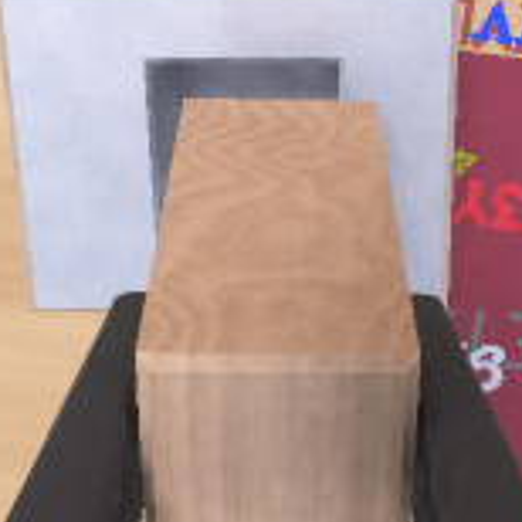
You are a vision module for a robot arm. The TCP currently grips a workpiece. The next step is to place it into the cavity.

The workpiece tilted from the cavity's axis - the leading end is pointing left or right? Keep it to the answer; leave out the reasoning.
left
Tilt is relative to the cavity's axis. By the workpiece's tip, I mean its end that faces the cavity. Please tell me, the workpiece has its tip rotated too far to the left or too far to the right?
Too far to the left.
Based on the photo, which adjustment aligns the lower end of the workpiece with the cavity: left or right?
left
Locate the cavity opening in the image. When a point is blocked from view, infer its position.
(247, 154)
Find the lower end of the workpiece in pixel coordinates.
(279, 185)
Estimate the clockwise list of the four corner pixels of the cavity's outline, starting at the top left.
(149, 64), (338, 64), (338, 239), (161, 239)
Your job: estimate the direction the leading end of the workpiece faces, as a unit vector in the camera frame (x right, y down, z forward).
[-0.03, -0.49, 0.87]
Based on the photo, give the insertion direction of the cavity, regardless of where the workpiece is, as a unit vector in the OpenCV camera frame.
[0.01, -0.47, 0.88]
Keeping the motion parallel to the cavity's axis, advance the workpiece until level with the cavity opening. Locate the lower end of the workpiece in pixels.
(282, 163)
